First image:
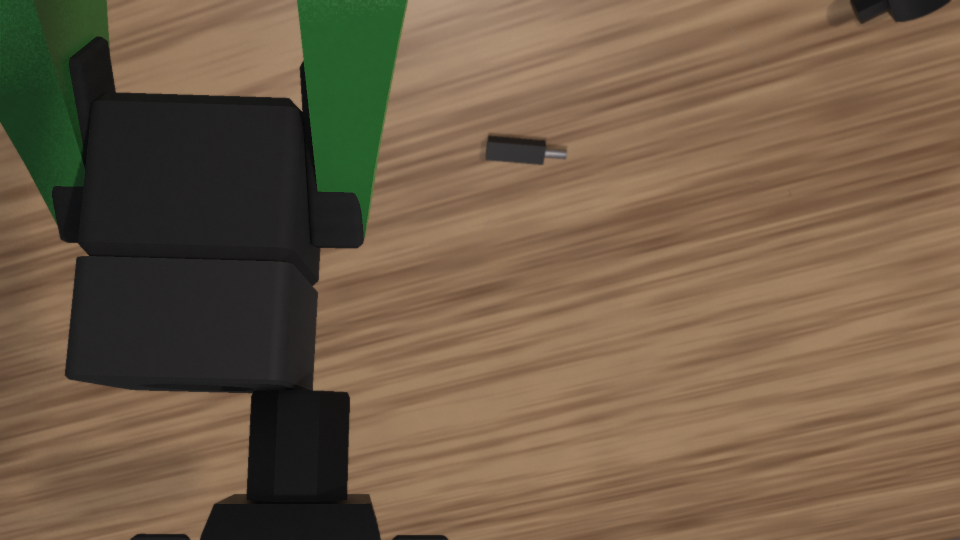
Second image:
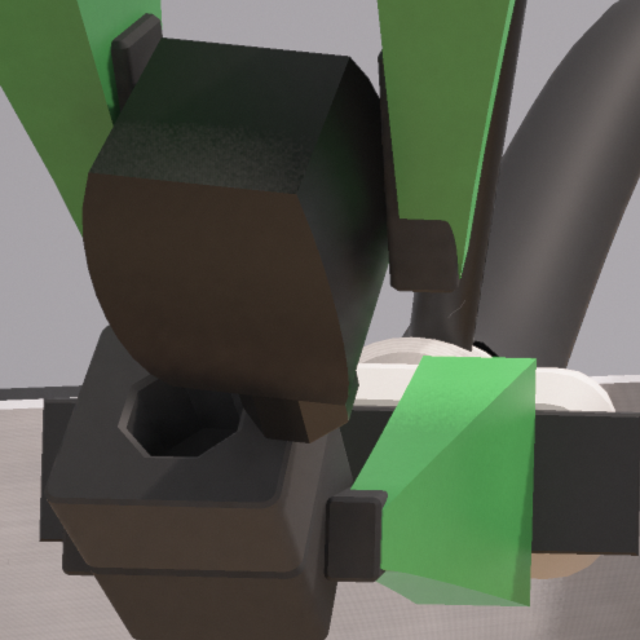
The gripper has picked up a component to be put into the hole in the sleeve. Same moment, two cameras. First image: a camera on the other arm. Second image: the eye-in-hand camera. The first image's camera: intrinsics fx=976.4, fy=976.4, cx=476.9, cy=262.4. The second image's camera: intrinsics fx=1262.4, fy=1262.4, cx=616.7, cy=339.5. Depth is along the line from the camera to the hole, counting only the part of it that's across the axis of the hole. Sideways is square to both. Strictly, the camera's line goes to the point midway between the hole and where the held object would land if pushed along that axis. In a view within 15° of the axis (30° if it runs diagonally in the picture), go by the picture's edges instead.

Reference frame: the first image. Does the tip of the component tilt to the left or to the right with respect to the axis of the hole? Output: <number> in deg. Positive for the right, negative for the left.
-1.0

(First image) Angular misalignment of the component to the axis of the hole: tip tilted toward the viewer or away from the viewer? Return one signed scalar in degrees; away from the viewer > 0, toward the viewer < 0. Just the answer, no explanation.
-0.3

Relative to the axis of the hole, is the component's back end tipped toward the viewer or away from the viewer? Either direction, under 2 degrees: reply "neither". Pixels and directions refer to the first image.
neither

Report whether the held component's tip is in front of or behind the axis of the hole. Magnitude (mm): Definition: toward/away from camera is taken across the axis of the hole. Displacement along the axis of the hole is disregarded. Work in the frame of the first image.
In front, 3.2 mm

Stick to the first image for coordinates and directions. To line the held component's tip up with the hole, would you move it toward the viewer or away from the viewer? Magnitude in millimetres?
Away, 3.2 mm

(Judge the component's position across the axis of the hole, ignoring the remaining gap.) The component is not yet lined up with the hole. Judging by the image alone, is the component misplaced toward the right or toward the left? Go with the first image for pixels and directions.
Toward the right
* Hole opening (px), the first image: x=199, y=387
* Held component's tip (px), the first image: x=302, y=392
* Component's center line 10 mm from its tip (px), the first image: x=298, y=490
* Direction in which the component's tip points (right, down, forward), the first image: [0.01, -0.98, 0.17]
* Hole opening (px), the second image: x=185, y=407
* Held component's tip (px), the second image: x=302, y=400
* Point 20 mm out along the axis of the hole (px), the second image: x=125, y=262
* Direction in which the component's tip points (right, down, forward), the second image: [-0.04, 0.63, 0.78]
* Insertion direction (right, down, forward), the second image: [-0.02, 0.63, 0.77]
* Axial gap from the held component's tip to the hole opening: 0.2 mm
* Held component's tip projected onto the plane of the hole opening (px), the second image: x=303, y=401
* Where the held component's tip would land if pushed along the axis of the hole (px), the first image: x=302, y=389
